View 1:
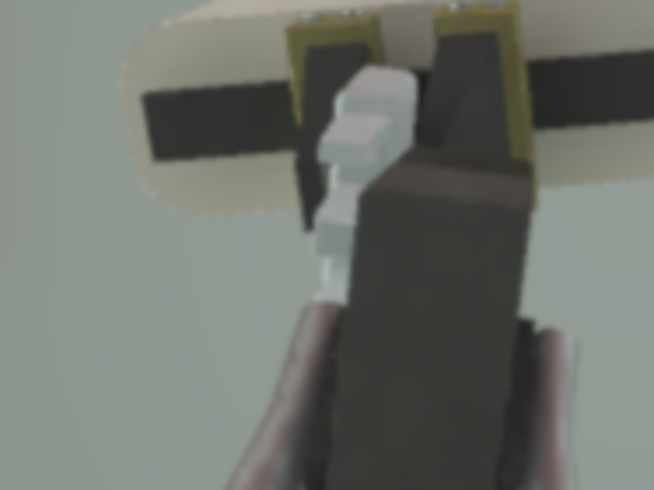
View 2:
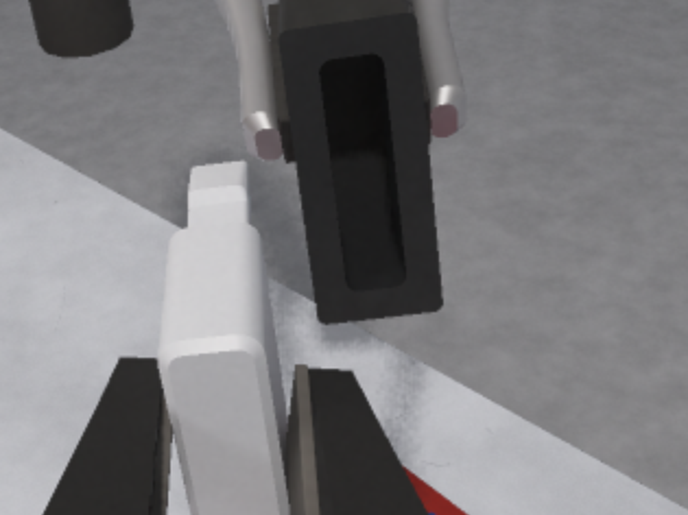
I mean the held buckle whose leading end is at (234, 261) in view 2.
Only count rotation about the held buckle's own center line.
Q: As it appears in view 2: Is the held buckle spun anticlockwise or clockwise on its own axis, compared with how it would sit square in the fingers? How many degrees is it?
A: Anticlockwise, 12 degrees
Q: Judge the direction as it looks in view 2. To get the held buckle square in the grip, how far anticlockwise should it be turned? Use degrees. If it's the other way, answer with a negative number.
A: -12
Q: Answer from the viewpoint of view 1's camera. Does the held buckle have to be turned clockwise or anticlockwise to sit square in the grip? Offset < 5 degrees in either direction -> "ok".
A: Anticlockwise
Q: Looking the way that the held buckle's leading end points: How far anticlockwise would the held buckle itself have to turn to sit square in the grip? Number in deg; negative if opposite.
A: -12
